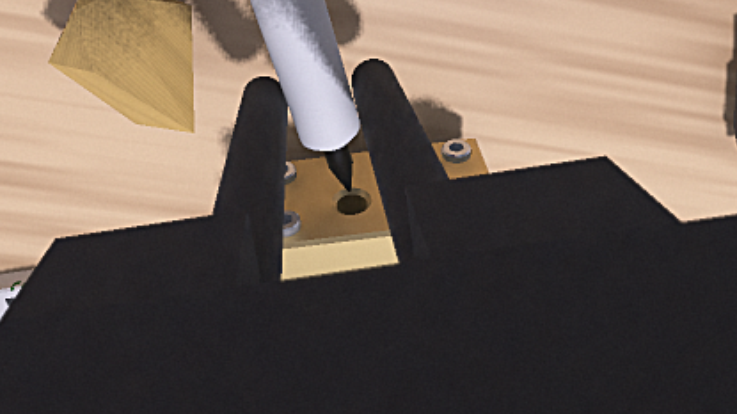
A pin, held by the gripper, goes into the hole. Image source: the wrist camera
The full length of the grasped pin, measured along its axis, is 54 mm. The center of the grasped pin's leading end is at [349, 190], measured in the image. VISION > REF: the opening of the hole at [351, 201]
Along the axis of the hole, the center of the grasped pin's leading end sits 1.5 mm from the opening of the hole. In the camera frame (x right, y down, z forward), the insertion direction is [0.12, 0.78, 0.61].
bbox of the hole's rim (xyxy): [335, 190, 366, 211]
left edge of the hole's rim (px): [335, 202]
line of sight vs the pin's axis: 48°
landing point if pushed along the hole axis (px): [349, 196]
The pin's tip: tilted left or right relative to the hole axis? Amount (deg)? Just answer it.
9° right
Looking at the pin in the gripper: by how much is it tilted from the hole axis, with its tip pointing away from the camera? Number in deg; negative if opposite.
2
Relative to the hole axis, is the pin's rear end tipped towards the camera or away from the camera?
towards
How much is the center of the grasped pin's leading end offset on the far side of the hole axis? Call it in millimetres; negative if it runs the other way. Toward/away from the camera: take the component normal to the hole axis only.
1.6
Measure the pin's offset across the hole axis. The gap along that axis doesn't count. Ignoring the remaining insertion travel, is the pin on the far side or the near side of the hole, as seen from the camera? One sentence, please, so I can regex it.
It is on the far side.
